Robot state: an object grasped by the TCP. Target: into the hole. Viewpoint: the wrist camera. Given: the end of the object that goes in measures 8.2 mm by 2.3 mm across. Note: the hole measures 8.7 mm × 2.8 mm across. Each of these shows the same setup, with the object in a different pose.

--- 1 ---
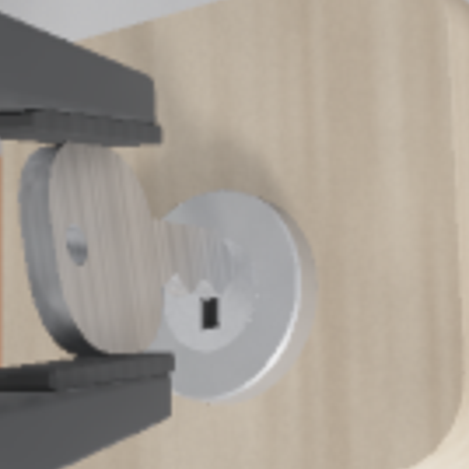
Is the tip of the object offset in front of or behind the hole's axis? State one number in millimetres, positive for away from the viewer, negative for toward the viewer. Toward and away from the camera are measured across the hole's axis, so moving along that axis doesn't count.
-1.9
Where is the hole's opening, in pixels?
[209, 294]
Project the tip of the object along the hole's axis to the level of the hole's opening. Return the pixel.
[229, 268]
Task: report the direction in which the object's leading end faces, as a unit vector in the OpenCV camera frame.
[0.26, -0.05, 0.96]

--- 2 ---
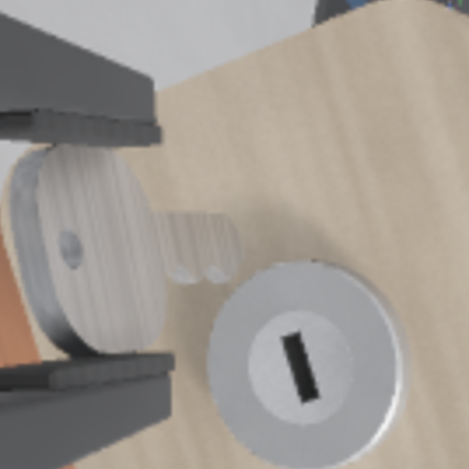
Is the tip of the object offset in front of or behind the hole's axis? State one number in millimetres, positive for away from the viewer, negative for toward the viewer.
+4.7
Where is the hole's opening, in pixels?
[300, 367]
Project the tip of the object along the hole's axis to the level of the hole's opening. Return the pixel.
[252, 248]
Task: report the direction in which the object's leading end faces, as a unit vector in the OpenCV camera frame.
[0.31, -0.12, 0.94]

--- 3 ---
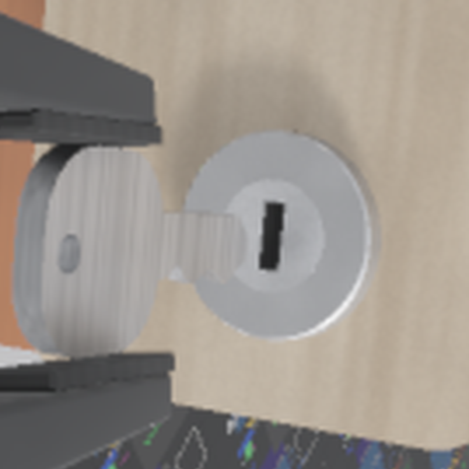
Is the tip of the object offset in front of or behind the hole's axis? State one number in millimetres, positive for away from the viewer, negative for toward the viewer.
+0.5
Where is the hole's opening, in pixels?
[271, 236]
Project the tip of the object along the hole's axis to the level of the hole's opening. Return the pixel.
[268, 247]
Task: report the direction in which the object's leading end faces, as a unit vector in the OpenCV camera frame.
[0.33, -0.12, 0.94]

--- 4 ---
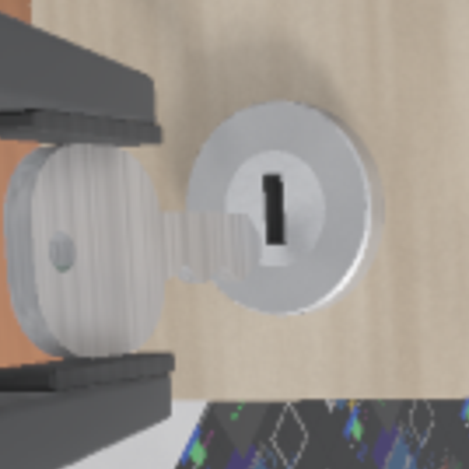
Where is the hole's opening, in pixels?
[274, 209]
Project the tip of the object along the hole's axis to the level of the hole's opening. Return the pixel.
[275, 247]
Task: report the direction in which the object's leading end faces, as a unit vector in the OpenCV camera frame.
[0.40, -0.12, 0.91]

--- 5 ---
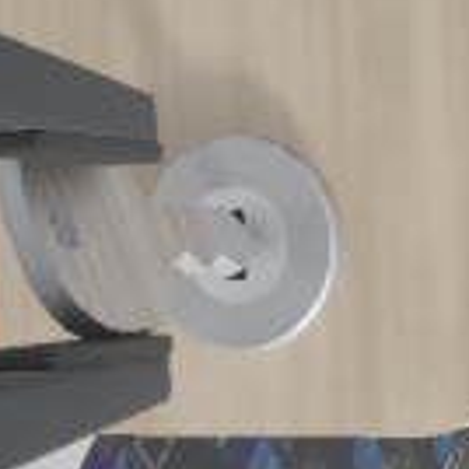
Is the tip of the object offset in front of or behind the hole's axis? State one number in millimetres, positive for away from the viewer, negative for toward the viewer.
-2.0
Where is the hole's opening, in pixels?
[235, 245]
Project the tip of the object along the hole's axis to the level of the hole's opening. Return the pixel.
[250, 242]
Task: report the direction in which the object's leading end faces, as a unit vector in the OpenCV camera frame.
[0.35, -0.10, 0.93]

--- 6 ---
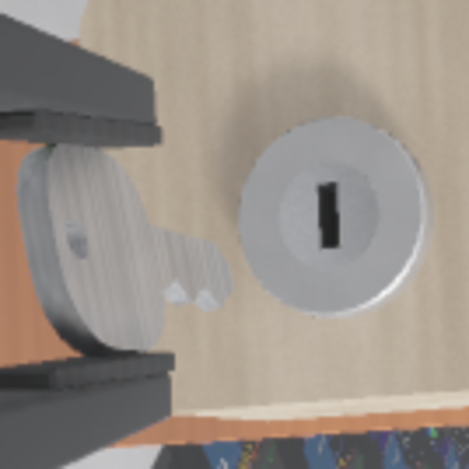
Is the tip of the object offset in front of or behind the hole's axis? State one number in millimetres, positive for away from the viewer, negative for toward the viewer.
+2.8
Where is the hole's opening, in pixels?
[328, 215]
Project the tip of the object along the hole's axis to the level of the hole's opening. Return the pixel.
[280, 296]
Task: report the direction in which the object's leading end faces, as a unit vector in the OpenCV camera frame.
[0.25, 0.00, 0.97]

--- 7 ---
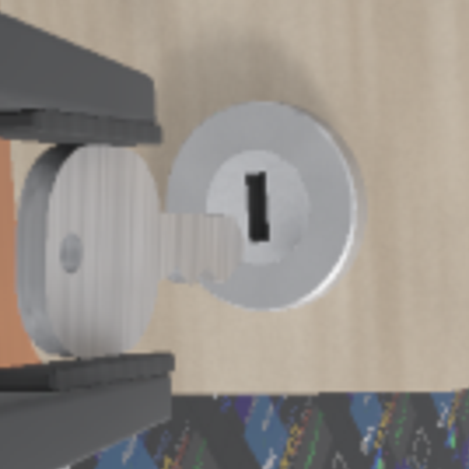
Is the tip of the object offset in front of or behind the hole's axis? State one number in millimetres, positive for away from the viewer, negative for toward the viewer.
-0.4
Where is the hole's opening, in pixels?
[257, 207]
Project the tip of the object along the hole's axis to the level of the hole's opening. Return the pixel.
[264, 245]
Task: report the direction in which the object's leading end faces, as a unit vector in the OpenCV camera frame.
[0.31, -0.12, 0.94]
